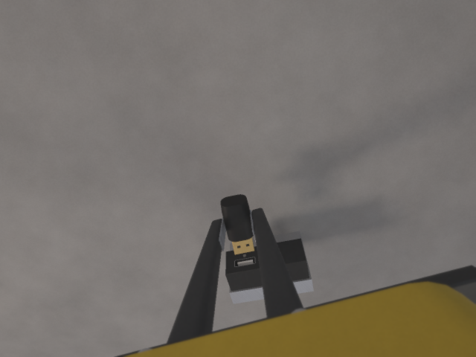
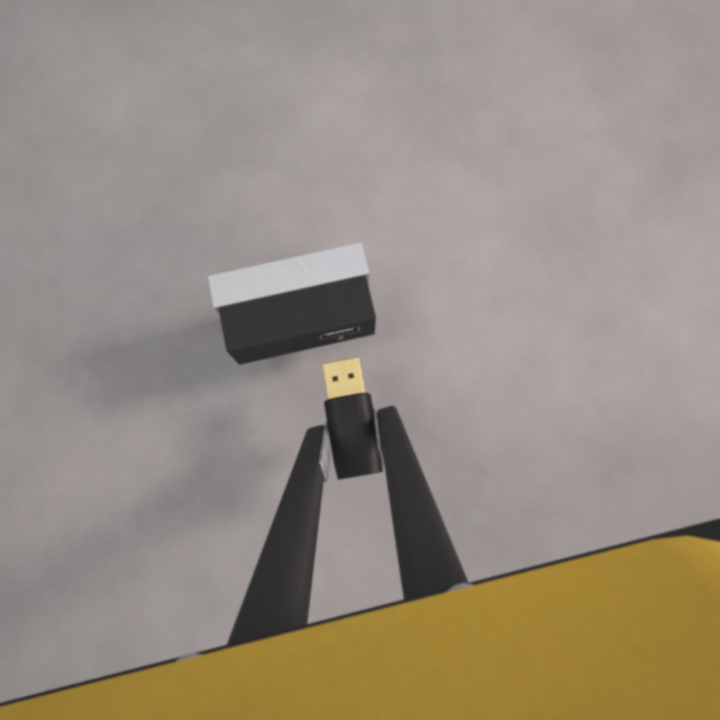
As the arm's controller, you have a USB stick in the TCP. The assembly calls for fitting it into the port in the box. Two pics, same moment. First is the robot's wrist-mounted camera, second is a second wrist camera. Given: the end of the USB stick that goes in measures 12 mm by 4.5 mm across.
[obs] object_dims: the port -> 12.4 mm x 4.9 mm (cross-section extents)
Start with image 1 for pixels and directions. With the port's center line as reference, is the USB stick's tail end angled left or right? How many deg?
Right, 3°

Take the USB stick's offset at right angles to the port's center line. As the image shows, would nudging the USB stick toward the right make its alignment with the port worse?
Yes
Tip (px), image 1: (244, 250)
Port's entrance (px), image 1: (244, 261)
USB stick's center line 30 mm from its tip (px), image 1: (235, 211)
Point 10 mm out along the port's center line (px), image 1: (241, 250)
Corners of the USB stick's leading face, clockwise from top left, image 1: (234, 249), (253, 245), (254, 251), (234, 255)
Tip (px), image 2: (341, 361)
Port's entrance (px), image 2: (339, 333)
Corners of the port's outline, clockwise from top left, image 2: (321, 335), (358, 327), (358, 331), (322, 339)
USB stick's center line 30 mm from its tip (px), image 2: (356, 452)
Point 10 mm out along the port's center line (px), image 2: (346, 361)
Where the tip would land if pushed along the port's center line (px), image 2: (334, 334)
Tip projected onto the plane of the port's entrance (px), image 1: (247, 261)

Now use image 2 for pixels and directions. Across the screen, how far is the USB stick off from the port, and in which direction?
1.7 mm to the left

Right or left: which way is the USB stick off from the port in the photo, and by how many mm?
Left, 1.7 mm

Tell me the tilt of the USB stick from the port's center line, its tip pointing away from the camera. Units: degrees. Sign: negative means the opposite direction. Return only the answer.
-1
